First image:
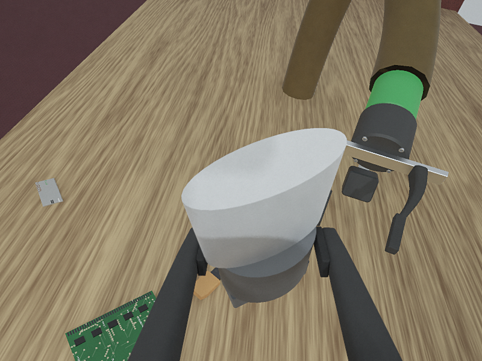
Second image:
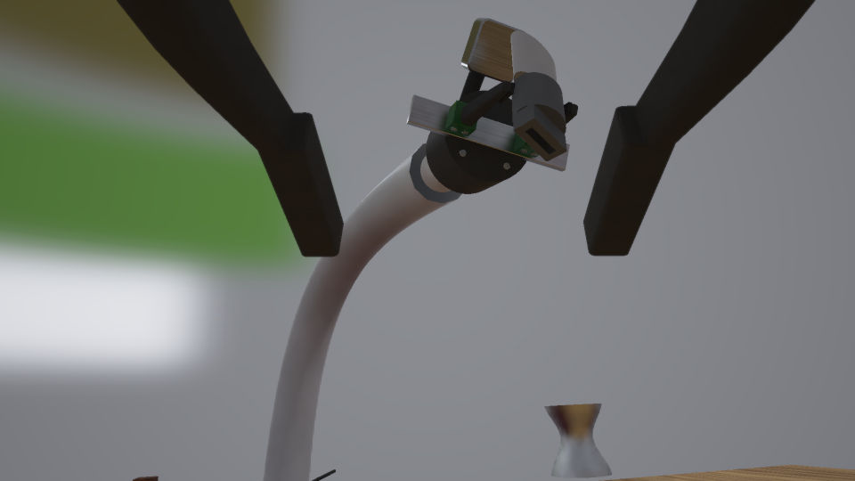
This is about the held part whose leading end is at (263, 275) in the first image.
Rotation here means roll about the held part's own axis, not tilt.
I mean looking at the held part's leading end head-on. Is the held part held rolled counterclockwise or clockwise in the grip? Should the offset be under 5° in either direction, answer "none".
clockwise

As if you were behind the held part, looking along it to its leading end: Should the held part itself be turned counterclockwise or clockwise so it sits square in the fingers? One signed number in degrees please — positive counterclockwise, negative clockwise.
-27

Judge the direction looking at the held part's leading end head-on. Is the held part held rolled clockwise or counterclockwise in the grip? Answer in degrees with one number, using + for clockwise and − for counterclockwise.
27

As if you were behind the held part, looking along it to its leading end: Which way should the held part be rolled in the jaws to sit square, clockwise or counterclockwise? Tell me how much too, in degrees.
clockwise, 27°
